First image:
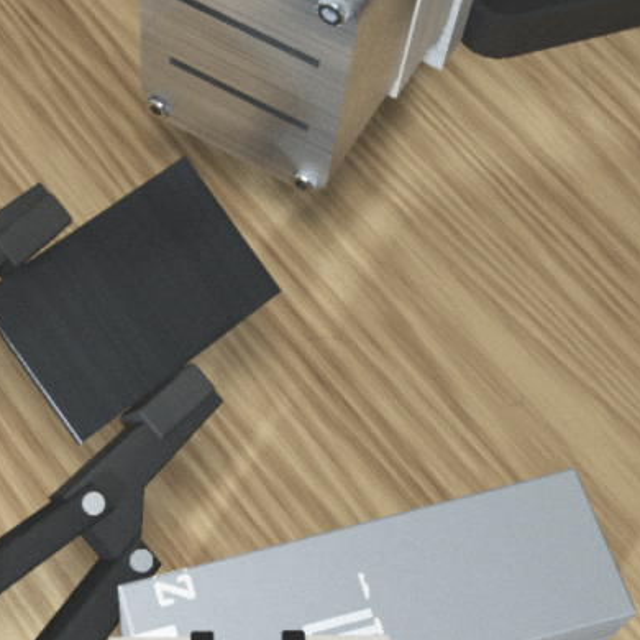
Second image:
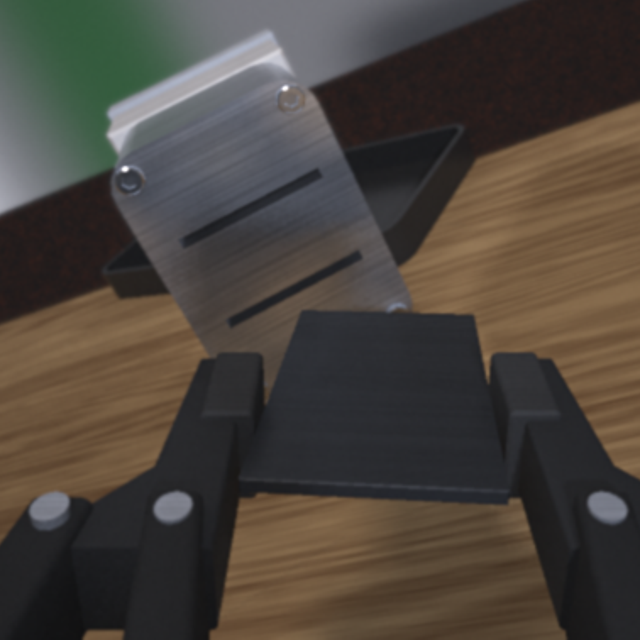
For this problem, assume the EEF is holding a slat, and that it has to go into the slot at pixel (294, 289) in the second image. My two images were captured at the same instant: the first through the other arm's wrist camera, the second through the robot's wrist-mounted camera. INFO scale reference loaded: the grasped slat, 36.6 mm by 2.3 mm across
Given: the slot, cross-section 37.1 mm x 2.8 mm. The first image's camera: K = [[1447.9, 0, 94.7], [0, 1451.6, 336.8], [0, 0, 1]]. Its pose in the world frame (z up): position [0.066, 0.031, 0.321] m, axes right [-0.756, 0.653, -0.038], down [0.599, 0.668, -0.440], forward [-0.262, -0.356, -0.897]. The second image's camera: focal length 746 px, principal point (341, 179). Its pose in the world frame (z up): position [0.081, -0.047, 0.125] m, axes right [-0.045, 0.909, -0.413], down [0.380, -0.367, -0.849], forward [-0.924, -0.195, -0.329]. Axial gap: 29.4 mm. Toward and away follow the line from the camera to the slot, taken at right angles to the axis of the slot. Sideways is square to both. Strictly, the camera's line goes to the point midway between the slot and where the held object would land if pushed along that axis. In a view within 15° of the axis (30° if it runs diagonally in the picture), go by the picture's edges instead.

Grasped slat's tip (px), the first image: (231, 224)
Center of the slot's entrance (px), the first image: (237, 93)
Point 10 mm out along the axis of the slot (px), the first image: (215, 124)
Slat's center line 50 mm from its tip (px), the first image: (62, 345)
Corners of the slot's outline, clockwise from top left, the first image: (169, 55), (309, 125), (307, 132), (169, 62)
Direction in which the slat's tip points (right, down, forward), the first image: [0.74, -0.53, 0.42]
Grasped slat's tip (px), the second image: (386, 316)
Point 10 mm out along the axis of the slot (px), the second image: (301, 306)
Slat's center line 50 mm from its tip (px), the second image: (375, 451)
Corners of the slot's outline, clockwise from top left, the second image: (225, 319), (358, 249), (363, 258), (230, 328)
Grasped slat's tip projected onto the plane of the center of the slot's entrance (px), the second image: (355, 265)
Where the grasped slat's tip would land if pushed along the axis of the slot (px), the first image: (298, 129)
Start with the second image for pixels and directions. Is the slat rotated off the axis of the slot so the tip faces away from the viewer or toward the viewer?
Away
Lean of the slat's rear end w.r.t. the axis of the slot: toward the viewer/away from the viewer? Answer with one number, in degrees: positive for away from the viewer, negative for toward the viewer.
-10
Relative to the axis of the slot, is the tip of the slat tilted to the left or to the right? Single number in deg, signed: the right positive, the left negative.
15
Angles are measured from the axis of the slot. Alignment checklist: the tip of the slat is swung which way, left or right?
right
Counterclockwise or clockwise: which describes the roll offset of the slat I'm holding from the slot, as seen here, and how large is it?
Clockwise, 24°.
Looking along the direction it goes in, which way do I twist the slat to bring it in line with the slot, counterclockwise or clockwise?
Twist it 24° counterclockwise.
